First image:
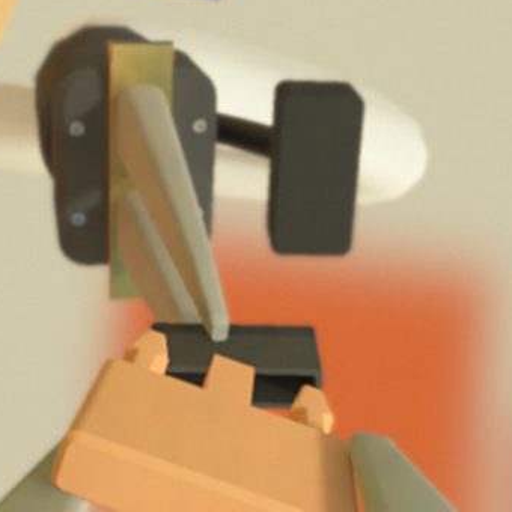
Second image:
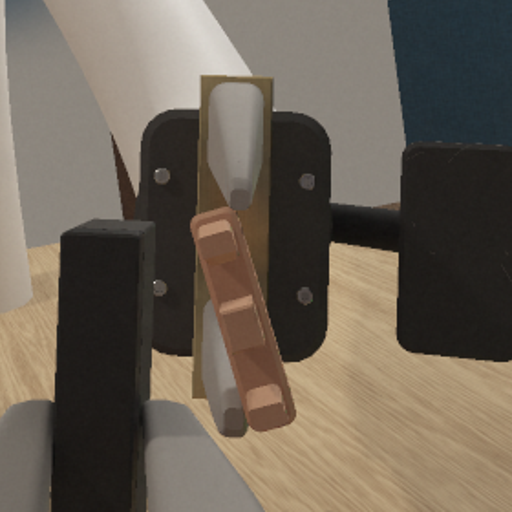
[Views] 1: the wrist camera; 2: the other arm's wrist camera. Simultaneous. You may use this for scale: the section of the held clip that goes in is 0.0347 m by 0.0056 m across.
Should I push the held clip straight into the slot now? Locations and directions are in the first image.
Not yet. Swing the held clip's rear end 3° right, pivoting on its leading end. Turn it 18° counterclockwise, as seen from its rear end. Shift the held clip 16.6 mm away from the camera. Then push it straight in.
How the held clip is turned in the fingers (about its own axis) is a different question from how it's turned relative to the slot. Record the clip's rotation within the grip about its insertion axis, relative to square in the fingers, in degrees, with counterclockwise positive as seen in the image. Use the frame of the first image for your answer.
-18°
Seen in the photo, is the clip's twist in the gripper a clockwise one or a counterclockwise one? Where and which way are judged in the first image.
It's a clockwise twist.
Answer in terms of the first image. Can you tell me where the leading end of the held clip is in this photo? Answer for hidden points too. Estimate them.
[229, 374]
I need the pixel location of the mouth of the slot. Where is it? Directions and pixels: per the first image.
[229, 387]
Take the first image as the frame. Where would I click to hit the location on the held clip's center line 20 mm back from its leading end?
[219, 433]
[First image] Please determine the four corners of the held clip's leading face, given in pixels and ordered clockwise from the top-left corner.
[146, 328], [323, 391], [311, 420], [136, 358]
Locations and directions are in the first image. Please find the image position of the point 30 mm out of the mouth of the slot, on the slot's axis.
[224, 466]
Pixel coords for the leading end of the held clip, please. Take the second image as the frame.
[242, 329]
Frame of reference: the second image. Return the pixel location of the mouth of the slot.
[117, 364]
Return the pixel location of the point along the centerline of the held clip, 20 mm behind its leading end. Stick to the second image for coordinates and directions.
[242, 316]
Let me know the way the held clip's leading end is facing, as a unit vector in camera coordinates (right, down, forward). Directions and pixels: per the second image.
[-0.14, -0.12, -0.98]
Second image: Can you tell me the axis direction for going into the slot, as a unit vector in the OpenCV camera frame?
[-0.13, -0.08, -0.99]
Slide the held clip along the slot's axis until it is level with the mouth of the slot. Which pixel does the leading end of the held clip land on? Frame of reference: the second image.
[244, 367]
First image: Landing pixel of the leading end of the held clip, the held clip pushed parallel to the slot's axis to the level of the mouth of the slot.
[233, 310]
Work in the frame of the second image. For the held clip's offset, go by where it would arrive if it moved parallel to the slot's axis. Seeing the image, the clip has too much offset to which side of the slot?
The right
